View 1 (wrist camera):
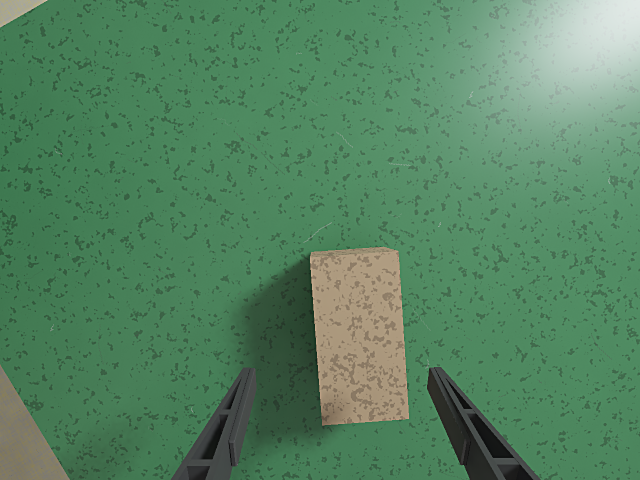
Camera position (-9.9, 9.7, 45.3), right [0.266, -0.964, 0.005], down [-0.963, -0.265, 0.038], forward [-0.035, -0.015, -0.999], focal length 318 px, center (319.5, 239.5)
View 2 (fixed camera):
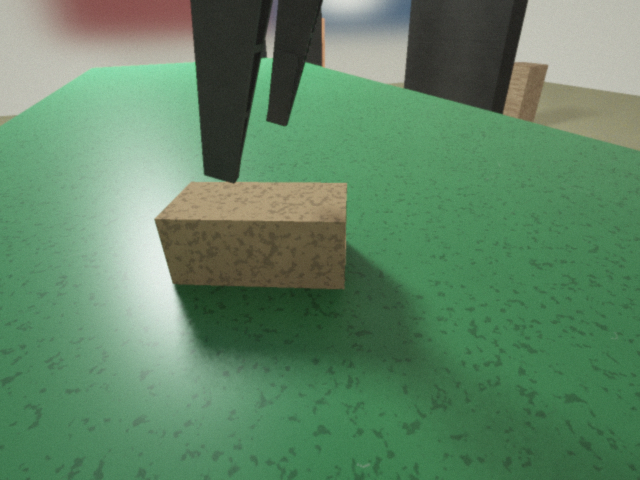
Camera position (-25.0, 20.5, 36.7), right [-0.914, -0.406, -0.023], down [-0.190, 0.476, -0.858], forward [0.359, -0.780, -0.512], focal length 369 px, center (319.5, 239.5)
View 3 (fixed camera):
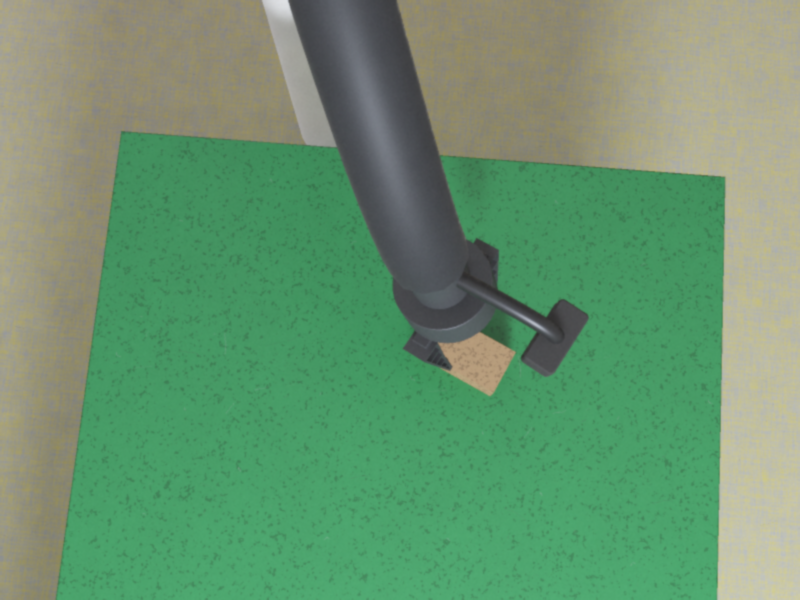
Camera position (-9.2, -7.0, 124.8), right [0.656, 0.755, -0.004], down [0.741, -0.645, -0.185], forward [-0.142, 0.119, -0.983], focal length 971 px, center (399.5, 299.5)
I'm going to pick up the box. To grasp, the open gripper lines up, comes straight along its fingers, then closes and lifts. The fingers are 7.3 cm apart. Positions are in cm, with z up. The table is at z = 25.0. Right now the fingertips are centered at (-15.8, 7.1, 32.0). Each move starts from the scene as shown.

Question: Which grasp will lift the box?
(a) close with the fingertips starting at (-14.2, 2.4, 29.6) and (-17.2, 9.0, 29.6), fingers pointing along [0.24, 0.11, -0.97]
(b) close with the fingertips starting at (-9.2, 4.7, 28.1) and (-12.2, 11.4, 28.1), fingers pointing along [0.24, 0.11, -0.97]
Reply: (b)

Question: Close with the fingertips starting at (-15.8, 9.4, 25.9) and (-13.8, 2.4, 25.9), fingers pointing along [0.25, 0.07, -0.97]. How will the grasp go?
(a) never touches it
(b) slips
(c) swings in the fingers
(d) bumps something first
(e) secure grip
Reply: e

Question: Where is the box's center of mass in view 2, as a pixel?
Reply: (262, 231)

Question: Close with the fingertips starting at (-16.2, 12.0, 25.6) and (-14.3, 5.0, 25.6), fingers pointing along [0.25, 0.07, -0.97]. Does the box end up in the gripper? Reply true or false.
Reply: false

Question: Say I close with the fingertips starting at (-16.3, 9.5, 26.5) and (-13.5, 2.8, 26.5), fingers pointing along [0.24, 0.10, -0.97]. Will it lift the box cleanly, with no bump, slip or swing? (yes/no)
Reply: yes

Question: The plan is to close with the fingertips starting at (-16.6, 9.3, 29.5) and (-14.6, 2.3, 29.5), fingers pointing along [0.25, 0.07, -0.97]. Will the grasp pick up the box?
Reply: No

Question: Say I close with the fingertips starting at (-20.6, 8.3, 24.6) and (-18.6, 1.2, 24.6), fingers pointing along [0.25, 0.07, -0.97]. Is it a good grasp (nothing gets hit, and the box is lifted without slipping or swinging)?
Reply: No

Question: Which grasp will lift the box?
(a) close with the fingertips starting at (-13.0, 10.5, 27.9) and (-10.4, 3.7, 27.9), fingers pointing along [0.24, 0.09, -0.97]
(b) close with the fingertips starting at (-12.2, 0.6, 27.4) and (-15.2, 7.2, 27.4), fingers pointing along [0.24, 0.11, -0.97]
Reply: (a)

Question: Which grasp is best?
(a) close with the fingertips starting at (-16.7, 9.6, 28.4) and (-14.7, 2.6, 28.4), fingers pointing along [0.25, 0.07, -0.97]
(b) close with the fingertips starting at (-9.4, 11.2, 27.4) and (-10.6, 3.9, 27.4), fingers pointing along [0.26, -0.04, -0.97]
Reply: (a)
